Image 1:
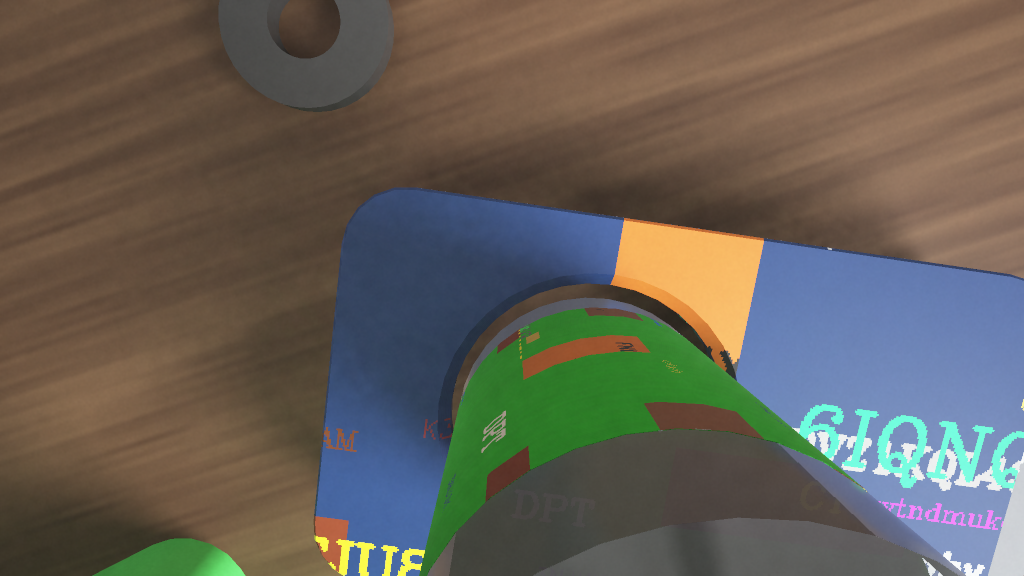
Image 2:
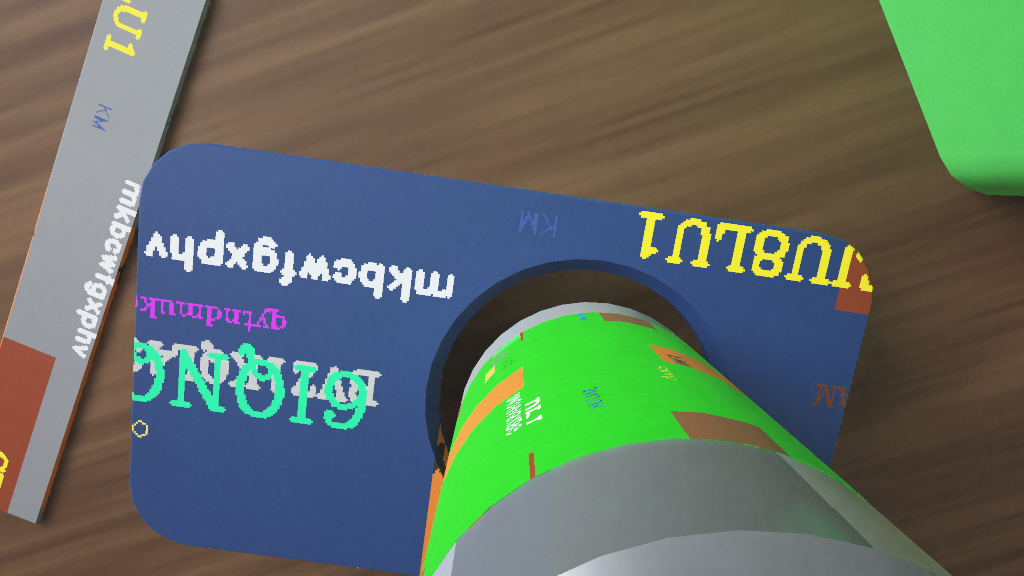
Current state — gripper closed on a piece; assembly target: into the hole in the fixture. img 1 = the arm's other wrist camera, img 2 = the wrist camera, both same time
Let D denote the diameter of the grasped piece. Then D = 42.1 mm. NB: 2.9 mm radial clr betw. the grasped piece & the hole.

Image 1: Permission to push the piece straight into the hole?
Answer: Yes. It's lined up and straight, so guide it straight in.
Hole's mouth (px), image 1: [589, 424]
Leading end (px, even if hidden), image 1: [584, 418]
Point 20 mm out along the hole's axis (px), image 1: [610, 481]
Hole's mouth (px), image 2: [577, 410]
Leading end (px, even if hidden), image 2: [584, 422]
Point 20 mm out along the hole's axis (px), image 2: [593, 467]
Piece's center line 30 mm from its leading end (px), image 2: [617, 524]
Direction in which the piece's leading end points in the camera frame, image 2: [0.00, -0.16, 0.99]
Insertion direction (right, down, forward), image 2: [0.01, -0.17, 0.99]
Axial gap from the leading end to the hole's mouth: 1.4 mm
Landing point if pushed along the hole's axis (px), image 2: [583, 419]
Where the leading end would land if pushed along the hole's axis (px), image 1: [583, 415]
